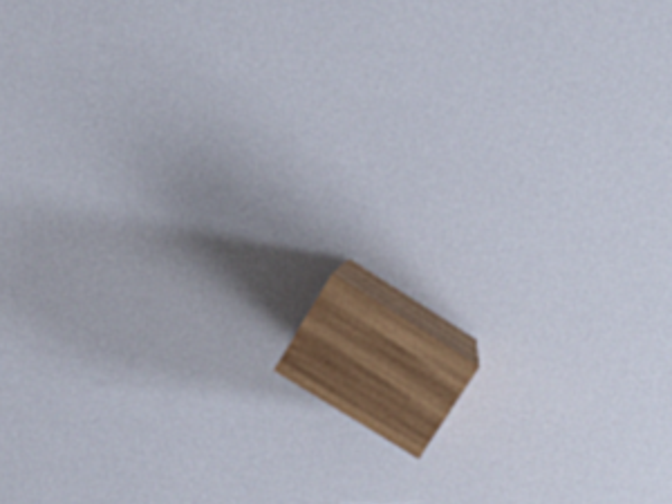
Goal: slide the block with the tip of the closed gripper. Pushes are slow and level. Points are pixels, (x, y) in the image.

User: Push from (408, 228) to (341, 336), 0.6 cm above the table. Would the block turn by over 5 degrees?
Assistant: Yes
